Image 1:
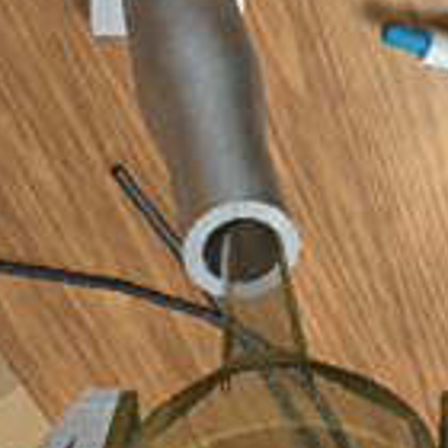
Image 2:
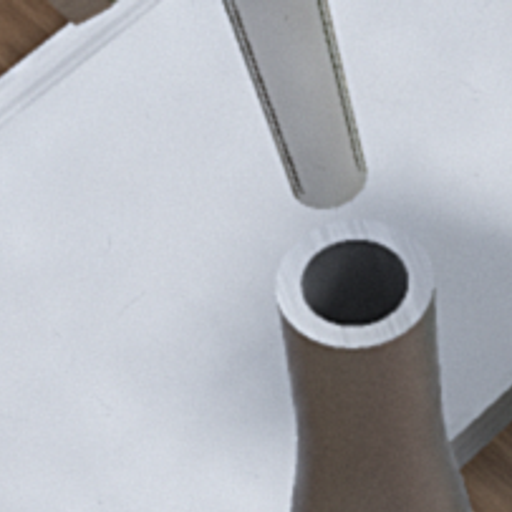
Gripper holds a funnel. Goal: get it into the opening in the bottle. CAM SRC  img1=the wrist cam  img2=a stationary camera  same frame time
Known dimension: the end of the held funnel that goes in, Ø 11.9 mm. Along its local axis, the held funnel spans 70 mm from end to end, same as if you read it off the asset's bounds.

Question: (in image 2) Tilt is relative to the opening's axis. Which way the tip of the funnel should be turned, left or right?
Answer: It should be turned to the left.

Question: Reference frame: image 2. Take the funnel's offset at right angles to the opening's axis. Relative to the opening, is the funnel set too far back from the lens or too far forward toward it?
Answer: Too far back from the lens, 7.7 mm.

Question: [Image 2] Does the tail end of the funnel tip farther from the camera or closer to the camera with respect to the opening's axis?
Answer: farther

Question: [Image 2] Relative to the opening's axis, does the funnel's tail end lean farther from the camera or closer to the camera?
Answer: farther
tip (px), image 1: (253, 246)
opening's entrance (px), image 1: (241, 251)
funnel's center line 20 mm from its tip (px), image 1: (260, 312)
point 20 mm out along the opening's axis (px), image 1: (259, 323)
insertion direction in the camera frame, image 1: [-0.21, -0.59, 0.78]
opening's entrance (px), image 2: (354, 282)
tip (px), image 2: (329, 179)
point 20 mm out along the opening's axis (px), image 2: (343, 177)
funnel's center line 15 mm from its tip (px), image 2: (302, 91)
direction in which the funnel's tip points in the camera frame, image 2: [0.15, 0.50, 0.85]
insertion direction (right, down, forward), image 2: [0.02, 0.46, 0.89]
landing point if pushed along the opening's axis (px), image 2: (335, 234)
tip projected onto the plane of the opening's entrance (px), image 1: (243, 211)

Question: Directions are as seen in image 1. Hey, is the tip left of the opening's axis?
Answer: no
